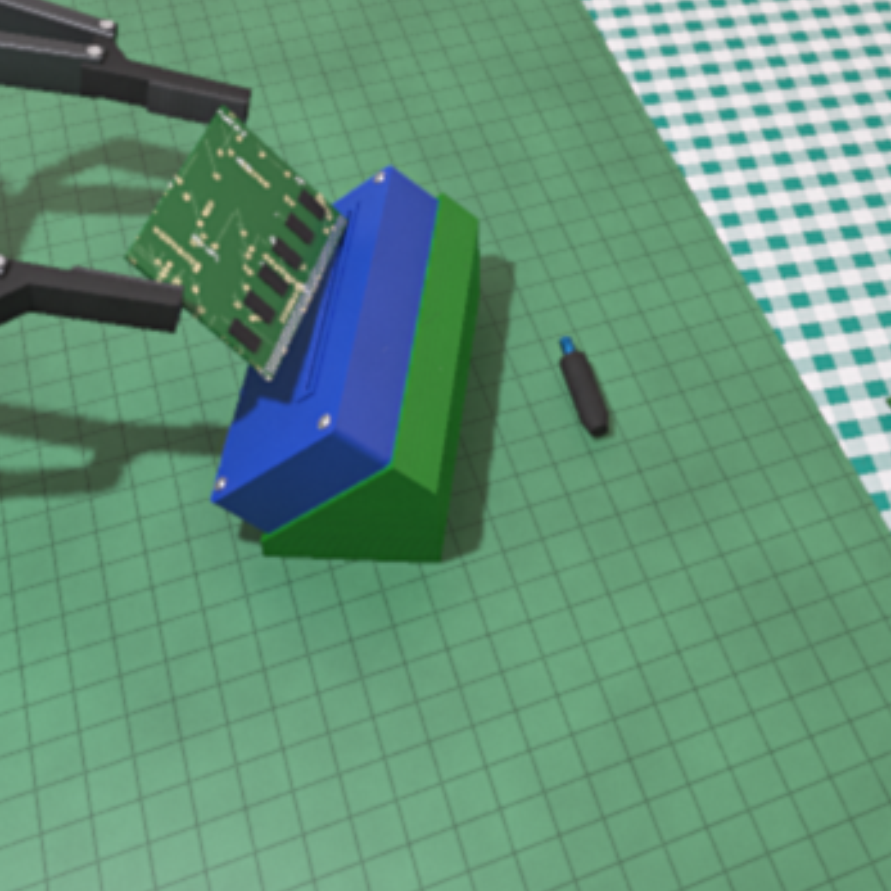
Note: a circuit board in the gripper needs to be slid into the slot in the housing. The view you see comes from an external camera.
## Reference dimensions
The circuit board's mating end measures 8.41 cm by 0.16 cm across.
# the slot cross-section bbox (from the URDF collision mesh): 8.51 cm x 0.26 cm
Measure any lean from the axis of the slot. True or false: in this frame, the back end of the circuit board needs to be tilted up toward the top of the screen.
False

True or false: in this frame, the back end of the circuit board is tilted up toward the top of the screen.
True

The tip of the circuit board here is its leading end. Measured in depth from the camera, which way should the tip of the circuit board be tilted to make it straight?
Away from the camera

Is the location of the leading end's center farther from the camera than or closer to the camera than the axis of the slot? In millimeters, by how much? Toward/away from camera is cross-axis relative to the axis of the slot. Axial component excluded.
Can't tell exactly from this view: probably between 12 mm closer and 2 mm closer. I'd look again from closer, or from another side.

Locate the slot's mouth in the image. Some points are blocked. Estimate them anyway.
[328, 294]

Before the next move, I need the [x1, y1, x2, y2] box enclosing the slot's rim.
[304, 210, 351, 388]

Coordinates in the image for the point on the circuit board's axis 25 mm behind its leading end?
[259, 250]

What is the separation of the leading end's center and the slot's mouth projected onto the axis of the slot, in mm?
7

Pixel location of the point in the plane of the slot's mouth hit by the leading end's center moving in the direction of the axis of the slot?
[326, 305]
